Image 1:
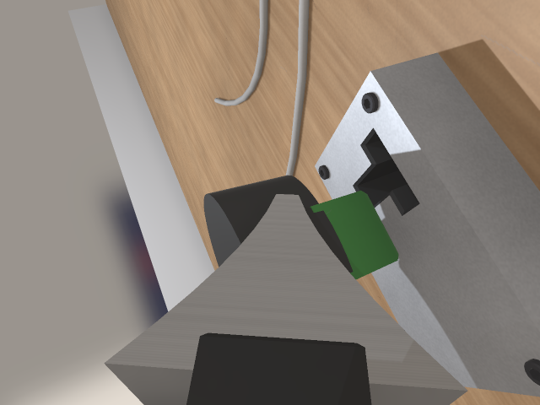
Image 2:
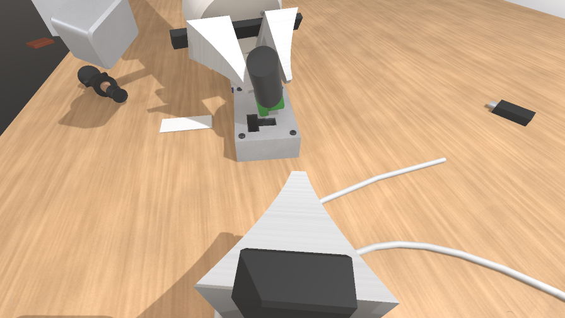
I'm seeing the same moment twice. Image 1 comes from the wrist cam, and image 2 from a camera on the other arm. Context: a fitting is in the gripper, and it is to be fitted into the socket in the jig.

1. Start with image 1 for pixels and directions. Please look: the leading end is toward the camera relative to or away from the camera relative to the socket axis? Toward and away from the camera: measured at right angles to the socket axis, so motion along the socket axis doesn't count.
Away
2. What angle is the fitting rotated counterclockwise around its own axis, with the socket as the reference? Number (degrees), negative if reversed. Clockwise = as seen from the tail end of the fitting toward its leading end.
-3
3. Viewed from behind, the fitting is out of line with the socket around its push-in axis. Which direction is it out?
Clockwise
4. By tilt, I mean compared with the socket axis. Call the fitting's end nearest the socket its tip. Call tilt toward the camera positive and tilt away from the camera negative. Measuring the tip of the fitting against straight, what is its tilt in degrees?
-11°
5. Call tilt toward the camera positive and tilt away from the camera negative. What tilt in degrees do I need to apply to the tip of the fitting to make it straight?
+11°
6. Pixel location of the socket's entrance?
[376, 183]
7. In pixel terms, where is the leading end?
[363, 234]
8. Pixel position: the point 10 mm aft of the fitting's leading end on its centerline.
[337, 244]
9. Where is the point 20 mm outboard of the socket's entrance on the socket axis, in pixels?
[315, 206]
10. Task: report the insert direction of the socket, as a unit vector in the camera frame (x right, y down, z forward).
[0.90, -0.33, 0.28]
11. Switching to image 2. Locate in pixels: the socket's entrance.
[261, 122]
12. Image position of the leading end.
[272, 108]
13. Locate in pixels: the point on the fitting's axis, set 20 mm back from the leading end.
[267, 86]
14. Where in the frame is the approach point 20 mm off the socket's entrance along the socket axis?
[261, 100]
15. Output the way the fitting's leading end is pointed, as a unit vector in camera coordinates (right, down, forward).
[0.14, 0.67, 0.72]
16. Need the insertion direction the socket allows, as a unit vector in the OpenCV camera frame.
[-0.04, 0.70, 0.71]
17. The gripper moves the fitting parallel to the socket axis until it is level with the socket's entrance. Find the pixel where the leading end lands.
[272, 114]
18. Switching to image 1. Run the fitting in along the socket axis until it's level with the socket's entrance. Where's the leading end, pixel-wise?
[379, 227]
